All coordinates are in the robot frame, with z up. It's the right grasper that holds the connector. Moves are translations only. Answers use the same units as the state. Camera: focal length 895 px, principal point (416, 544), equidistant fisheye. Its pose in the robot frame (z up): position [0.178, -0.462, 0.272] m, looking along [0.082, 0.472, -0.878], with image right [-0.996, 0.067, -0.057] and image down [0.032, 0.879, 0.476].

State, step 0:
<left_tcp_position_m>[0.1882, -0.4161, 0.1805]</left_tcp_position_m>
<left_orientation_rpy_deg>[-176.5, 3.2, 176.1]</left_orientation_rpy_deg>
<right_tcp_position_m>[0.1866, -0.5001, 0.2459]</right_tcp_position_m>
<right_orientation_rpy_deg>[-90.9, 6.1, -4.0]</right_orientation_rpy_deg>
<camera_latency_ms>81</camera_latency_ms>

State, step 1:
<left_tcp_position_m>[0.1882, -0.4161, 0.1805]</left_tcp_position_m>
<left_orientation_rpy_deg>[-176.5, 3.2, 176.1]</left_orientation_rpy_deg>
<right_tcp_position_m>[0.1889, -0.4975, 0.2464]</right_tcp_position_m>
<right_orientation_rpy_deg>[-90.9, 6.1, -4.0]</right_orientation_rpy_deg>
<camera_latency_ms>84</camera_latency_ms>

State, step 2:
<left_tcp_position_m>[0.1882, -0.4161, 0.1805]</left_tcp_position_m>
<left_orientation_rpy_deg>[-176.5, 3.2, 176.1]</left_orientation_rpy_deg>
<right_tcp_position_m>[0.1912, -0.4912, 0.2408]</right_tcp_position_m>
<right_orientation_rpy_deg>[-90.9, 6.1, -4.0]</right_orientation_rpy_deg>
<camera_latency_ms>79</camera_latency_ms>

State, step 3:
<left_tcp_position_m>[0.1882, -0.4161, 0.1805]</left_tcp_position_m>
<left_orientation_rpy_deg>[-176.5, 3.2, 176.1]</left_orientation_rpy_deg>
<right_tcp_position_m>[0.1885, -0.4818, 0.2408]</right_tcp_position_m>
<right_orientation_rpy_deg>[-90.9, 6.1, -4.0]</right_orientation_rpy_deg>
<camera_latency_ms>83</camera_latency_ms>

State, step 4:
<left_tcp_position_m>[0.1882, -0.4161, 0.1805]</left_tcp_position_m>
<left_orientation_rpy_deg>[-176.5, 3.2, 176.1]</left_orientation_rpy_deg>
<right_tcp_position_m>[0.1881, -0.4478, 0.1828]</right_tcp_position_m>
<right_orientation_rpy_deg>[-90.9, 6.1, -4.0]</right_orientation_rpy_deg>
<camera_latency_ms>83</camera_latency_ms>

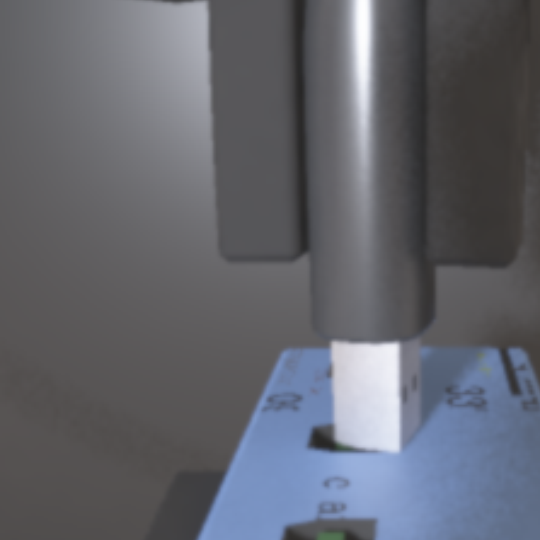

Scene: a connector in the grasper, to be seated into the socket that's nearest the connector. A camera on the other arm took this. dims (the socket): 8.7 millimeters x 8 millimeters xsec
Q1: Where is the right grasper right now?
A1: [0.1881, -0.4478, 0.1828]

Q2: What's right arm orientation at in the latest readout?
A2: [-90.9, 6.1, -4.0]

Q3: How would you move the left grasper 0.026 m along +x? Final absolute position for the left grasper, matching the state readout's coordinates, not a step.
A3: [0.2142, -0.4161, 0.1805]
